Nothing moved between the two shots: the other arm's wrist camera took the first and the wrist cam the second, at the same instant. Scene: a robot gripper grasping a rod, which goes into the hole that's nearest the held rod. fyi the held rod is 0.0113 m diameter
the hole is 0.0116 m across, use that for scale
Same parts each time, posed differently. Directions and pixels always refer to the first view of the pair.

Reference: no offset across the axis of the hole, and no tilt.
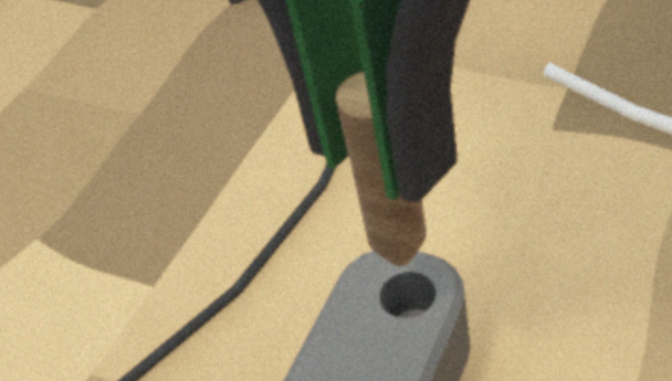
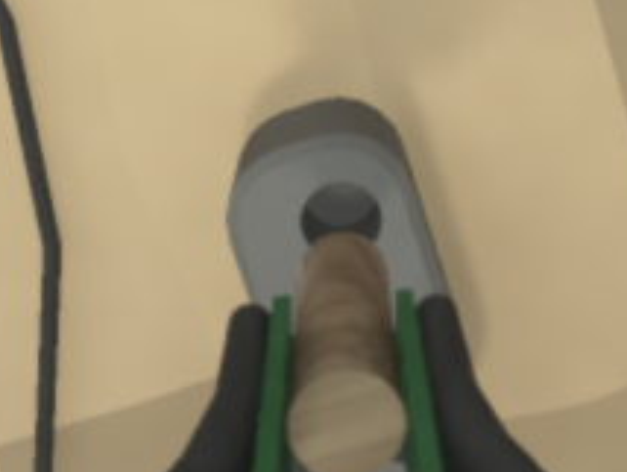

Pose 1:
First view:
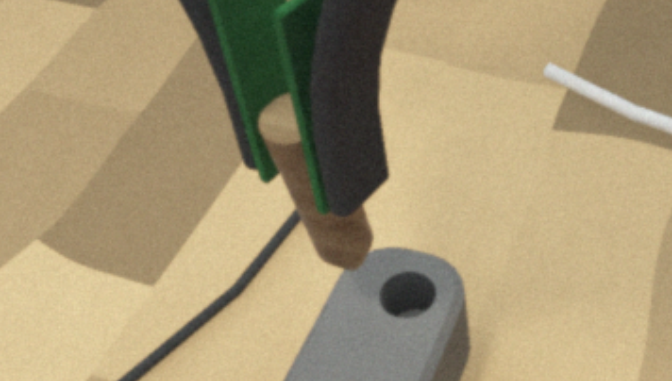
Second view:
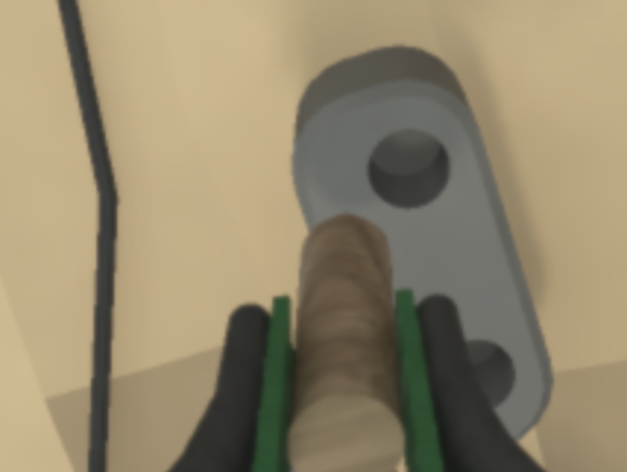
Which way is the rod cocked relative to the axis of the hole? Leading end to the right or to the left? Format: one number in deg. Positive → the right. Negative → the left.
5

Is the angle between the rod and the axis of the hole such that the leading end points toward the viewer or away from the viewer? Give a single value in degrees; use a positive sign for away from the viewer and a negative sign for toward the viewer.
3

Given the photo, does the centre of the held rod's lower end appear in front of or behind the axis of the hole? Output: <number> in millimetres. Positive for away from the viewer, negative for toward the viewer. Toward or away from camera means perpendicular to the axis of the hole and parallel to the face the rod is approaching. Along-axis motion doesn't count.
3.9

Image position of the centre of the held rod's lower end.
(352, 260)

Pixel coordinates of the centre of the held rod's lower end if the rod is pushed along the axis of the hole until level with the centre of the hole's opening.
(359, 289)

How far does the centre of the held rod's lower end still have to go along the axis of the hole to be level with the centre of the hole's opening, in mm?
9.7 mm

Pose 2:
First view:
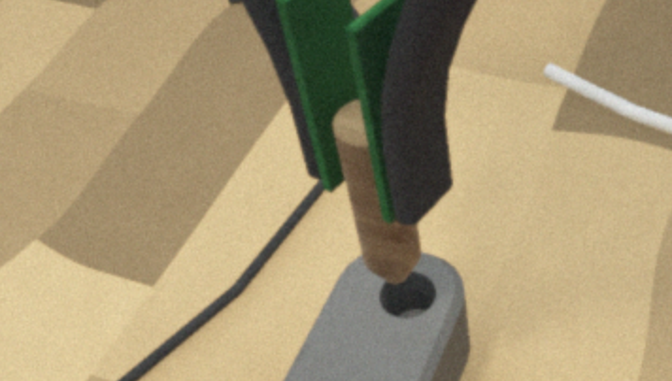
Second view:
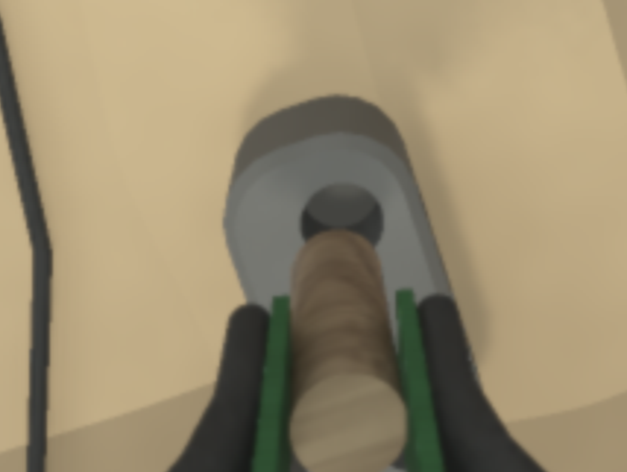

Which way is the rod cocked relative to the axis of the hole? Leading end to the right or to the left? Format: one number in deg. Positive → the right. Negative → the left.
0

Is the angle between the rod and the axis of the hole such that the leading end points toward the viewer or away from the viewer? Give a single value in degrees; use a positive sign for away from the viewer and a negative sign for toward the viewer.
1

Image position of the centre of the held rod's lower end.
(395, 273)

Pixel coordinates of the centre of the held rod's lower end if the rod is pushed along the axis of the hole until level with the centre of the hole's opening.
(400, 295)

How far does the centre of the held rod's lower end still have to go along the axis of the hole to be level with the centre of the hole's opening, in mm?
7.2 mm

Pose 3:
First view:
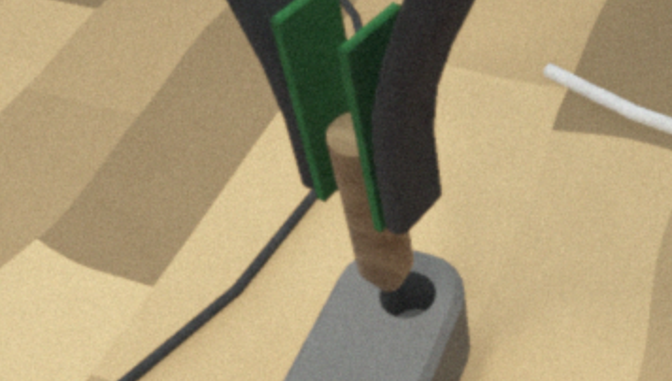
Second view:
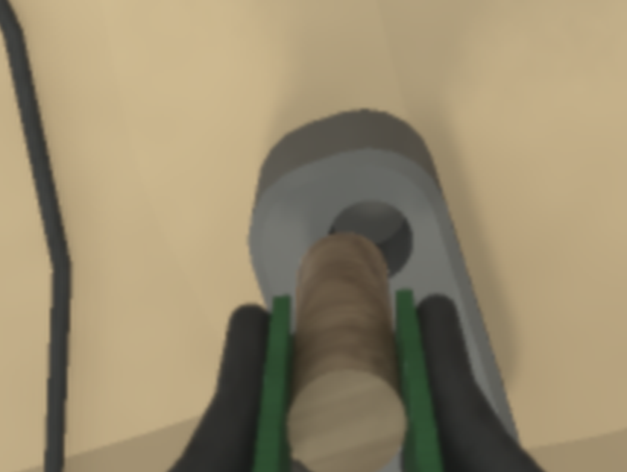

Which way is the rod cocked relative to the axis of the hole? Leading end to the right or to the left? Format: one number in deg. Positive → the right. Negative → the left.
0

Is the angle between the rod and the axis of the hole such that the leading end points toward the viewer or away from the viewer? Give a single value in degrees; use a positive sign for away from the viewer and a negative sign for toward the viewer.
0

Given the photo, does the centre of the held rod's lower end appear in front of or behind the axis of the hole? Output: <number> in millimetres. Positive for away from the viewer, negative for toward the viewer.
2.3

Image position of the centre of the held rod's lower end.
(389, 282)

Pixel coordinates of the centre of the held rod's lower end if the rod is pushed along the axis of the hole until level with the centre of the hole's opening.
(390, 288)

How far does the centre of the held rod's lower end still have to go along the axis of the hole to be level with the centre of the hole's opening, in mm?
2.3 mm
